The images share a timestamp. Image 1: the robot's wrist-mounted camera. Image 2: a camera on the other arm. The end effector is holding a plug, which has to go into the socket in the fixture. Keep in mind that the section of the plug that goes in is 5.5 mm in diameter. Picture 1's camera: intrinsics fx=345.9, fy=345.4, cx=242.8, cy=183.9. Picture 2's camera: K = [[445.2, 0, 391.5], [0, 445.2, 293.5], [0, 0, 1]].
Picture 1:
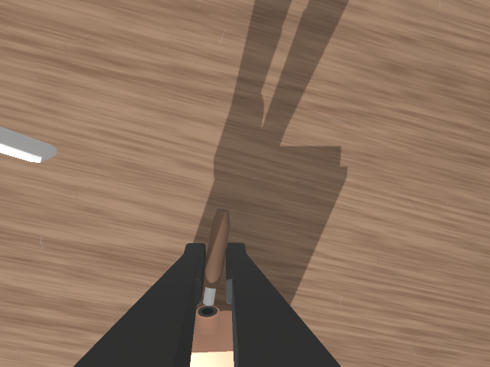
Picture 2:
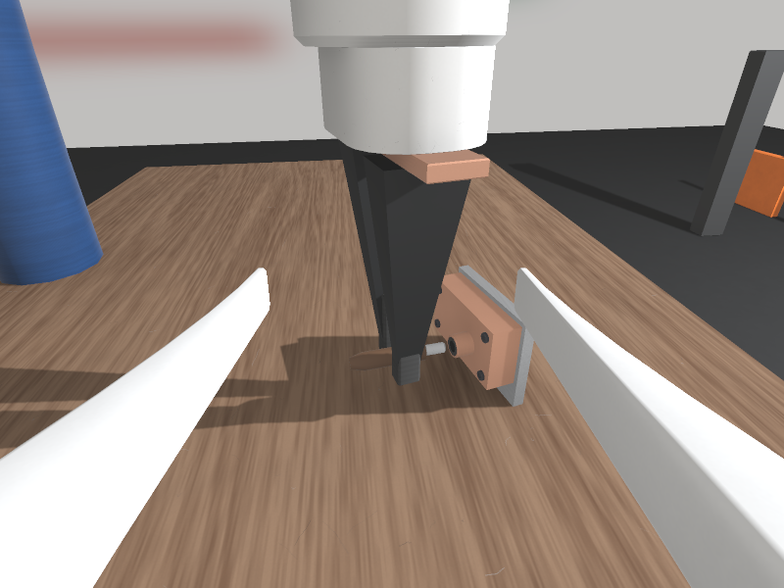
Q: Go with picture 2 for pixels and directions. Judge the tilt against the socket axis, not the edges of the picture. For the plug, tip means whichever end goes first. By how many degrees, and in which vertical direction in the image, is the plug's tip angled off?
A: 3.3° down

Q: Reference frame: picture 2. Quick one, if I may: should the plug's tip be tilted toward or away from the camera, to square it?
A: Away

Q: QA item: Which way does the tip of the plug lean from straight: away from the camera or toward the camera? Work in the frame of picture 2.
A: The tip leans 9.1° toward the camera.

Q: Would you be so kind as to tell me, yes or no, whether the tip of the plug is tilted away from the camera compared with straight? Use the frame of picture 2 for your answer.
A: No
